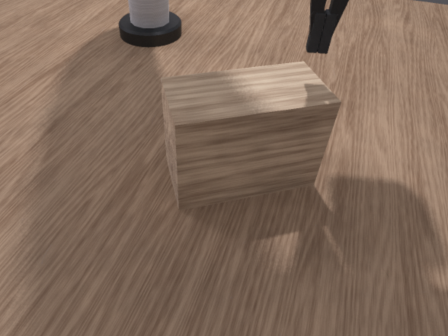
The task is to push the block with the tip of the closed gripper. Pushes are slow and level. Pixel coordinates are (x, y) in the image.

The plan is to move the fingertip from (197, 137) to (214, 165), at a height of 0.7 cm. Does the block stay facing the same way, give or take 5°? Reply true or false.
false
